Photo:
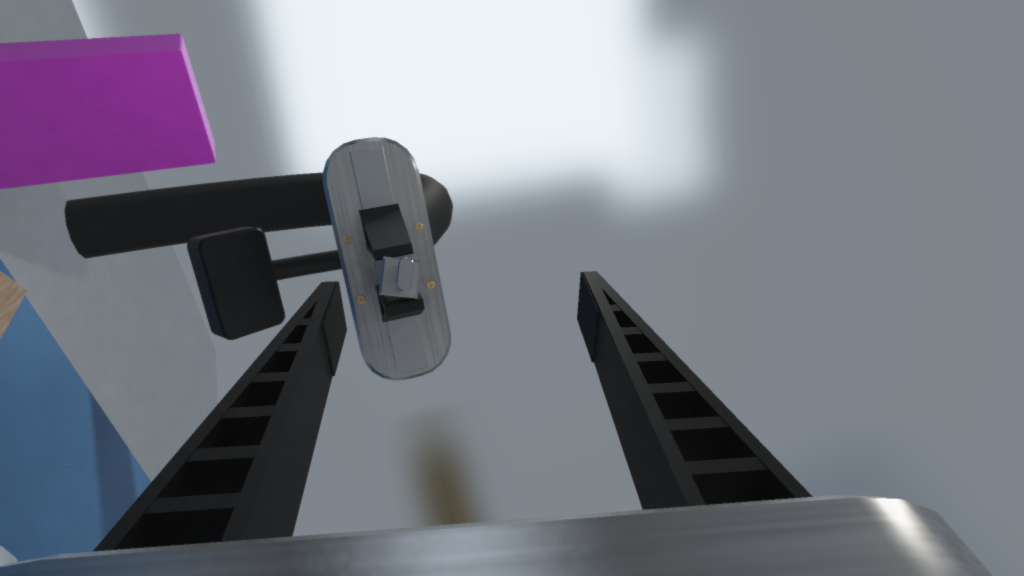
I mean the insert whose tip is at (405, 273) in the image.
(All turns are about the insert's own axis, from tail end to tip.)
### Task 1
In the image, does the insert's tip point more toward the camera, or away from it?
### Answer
Toward
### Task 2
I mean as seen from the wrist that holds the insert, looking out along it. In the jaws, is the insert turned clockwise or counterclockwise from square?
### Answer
Counterclockwise
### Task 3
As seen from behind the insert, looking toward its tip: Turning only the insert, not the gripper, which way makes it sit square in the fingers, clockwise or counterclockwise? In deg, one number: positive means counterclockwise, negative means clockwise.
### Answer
-18
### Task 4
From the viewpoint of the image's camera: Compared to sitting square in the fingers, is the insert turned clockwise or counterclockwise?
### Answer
Clockwise
